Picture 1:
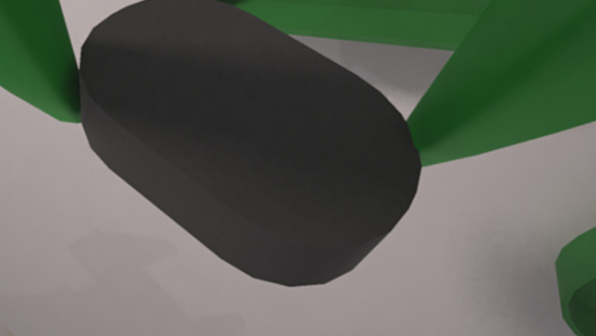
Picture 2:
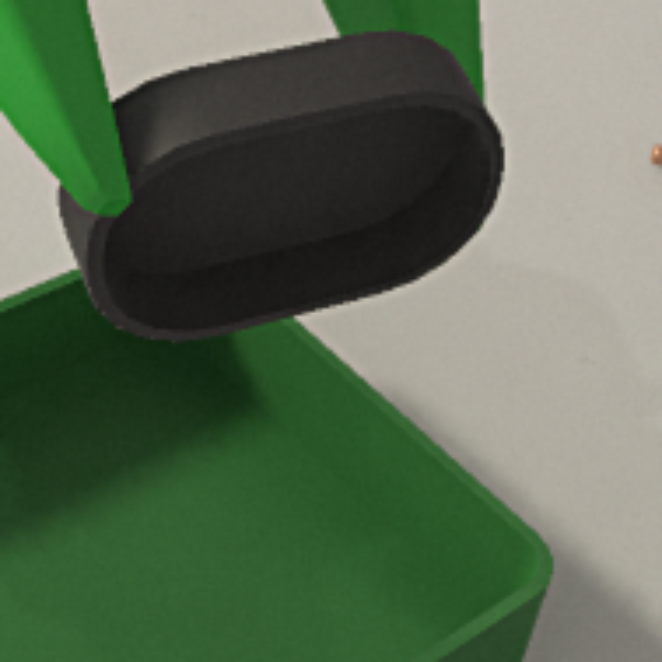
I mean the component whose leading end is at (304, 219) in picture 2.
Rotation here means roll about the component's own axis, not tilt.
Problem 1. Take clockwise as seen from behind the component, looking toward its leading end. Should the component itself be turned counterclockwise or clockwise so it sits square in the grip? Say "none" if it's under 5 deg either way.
counterclockwise
